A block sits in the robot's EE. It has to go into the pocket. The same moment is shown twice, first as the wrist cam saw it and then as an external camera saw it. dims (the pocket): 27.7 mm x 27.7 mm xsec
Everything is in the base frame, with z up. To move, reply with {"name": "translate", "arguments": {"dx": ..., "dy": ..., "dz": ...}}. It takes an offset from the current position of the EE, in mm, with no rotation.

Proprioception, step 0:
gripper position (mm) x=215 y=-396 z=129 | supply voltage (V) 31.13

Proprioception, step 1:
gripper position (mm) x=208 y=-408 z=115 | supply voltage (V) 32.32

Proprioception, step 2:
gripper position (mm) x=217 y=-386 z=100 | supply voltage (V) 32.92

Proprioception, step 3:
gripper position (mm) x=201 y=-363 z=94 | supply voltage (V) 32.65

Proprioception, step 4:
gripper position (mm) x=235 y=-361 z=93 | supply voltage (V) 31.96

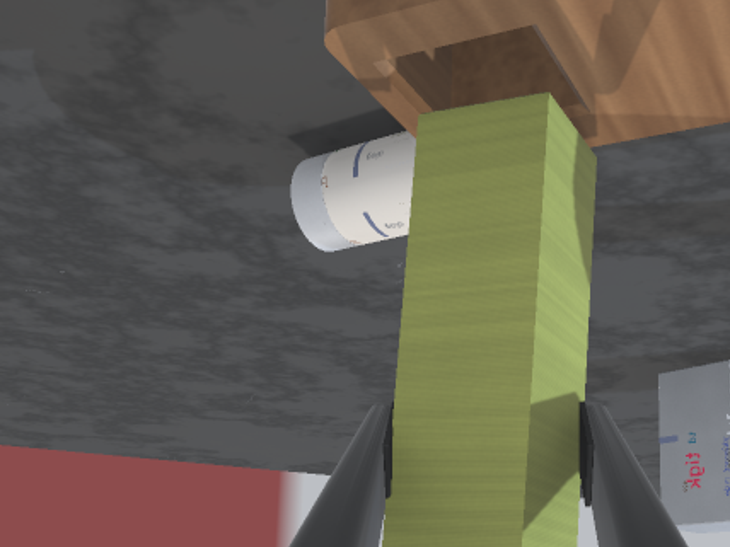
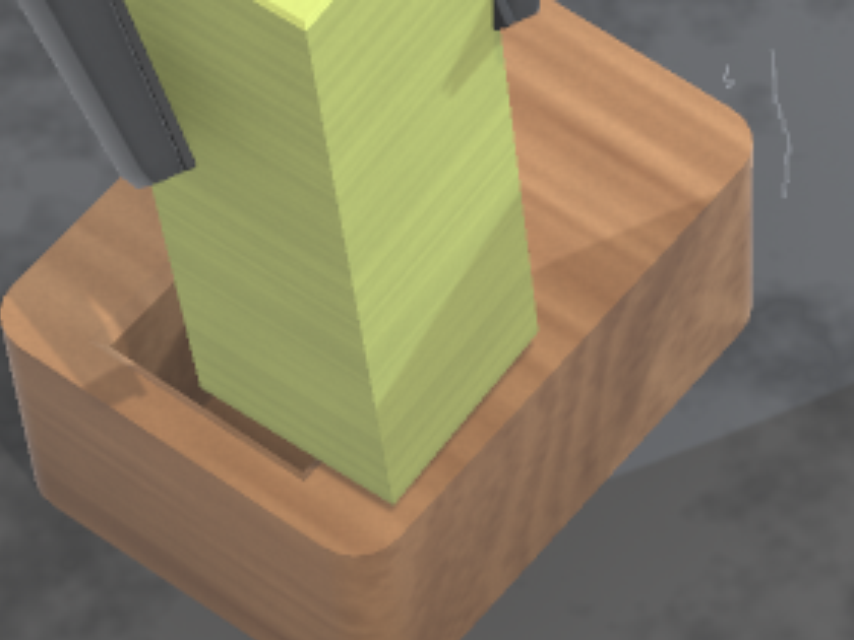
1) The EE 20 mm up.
{"name": "translate", "arguments": {"dx": 0, "dy": 0, "dz": 20}}

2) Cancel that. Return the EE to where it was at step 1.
{"name": "translate", "arguments": {"dx": -27, "dy": -47, "dz": 22}}
